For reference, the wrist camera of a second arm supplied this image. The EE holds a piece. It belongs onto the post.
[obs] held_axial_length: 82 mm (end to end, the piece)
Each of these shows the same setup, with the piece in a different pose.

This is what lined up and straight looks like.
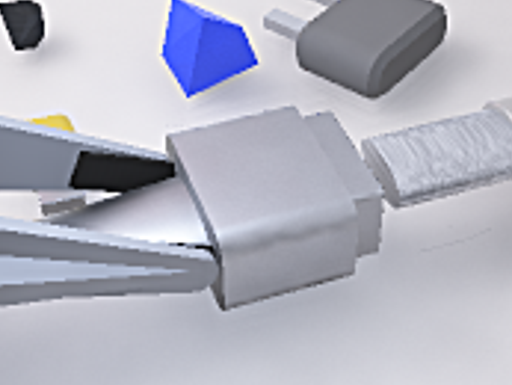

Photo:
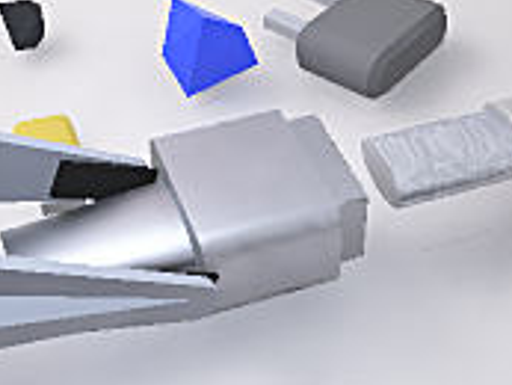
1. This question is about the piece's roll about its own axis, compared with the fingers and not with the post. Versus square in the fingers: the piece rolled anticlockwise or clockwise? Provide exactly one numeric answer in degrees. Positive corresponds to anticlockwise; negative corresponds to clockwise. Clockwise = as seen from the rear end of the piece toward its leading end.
0.0
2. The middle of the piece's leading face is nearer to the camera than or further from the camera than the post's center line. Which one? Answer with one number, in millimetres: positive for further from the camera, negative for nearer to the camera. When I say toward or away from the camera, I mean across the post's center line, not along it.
0.0
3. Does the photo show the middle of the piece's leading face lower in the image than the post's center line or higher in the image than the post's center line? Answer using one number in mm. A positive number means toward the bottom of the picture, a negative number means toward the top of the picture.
0.0
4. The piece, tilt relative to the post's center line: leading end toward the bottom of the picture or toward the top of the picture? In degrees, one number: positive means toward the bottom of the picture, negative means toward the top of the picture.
-0.2
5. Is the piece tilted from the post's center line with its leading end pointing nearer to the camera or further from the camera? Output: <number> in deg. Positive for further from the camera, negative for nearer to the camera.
-0.1
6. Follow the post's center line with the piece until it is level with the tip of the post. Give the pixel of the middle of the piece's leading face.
[380, 173]

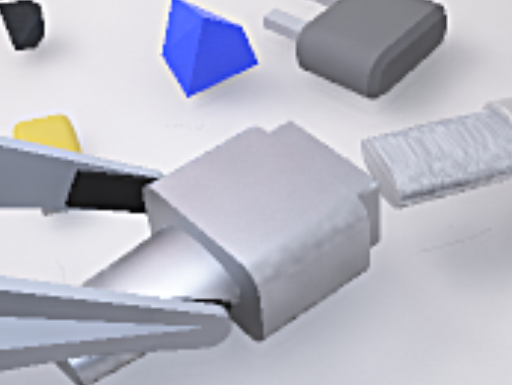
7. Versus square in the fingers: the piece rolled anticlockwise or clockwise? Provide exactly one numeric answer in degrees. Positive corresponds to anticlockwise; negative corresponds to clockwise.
1.0
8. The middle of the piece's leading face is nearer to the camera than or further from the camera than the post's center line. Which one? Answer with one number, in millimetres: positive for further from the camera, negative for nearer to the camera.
2.4
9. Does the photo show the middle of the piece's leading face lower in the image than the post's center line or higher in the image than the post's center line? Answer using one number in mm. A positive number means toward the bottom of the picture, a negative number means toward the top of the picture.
-1.1
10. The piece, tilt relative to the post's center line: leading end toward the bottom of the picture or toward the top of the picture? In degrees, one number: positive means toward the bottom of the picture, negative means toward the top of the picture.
-15.4
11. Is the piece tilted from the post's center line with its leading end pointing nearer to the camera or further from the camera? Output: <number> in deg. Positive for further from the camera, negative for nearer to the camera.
12.3
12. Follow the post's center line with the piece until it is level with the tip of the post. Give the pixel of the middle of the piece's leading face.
[376, 170]

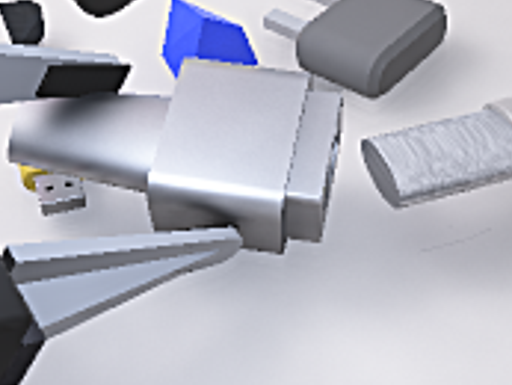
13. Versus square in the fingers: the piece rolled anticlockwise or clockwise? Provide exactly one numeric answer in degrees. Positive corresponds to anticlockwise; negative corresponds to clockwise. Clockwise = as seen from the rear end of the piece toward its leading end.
4.7
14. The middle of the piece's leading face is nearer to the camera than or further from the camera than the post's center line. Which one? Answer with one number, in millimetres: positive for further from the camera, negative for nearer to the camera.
5.9
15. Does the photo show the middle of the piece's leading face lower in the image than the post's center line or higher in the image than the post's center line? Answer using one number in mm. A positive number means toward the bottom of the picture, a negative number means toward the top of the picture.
-4.1
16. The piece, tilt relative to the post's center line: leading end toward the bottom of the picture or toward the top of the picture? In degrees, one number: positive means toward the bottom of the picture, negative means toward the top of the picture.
22.2
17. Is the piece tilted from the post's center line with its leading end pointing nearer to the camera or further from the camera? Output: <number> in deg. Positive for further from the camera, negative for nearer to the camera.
-22.3
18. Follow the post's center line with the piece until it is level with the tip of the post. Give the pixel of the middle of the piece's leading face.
[368, 159]
